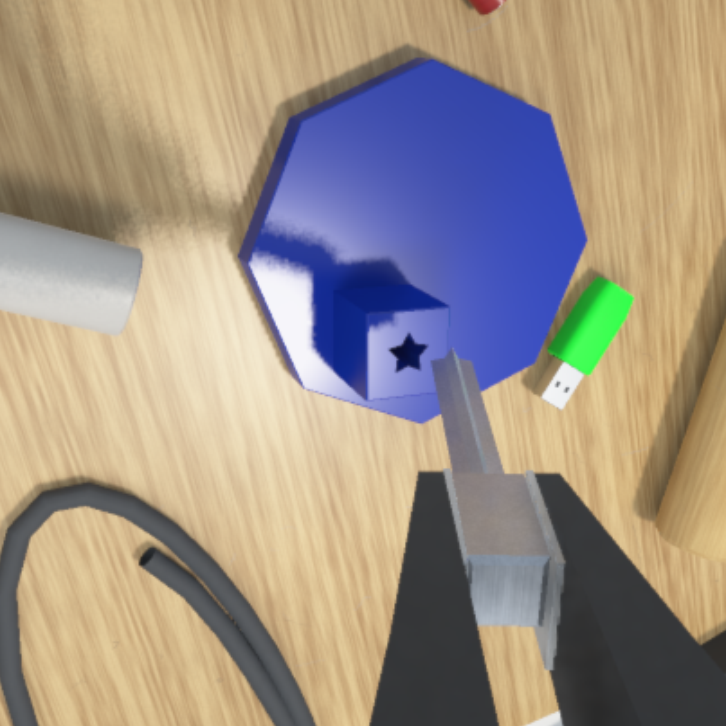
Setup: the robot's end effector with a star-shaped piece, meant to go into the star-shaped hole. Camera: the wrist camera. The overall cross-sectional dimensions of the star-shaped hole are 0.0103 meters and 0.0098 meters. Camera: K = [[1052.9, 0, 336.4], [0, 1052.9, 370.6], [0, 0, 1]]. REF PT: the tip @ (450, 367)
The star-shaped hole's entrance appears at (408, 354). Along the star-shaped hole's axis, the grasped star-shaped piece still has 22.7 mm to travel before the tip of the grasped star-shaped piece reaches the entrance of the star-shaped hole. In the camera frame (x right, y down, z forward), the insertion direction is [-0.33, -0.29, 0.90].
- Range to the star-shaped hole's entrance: 24.3 cm
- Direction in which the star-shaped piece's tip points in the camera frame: [0.01, -0.38, 0.92]
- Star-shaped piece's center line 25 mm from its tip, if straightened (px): (506, 405)
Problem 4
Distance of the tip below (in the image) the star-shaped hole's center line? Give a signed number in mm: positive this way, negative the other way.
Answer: -3.7
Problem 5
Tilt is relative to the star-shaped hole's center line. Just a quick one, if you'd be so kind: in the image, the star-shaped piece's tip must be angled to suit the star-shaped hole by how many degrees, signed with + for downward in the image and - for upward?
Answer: +4.4°
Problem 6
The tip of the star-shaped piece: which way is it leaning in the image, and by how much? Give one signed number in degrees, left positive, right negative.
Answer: -19.6°
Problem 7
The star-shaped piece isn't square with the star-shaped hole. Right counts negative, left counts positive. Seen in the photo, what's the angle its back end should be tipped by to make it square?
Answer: -19.6°
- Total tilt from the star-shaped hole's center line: 20.1°
